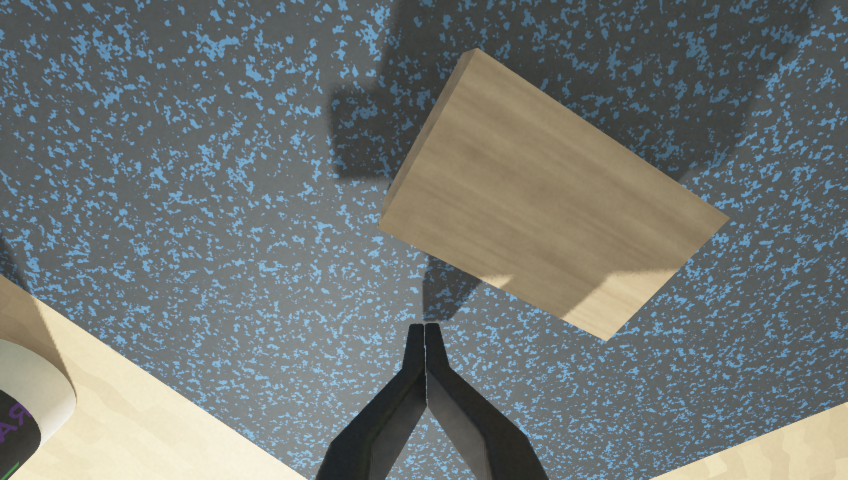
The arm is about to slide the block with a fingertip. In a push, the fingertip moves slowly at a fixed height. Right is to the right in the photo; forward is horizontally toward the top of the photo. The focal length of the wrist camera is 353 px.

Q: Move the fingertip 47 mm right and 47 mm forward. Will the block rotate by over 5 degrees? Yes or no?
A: Yes

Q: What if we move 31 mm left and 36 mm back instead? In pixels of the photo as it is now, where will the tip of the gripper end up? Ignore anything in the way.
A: (342, 418)
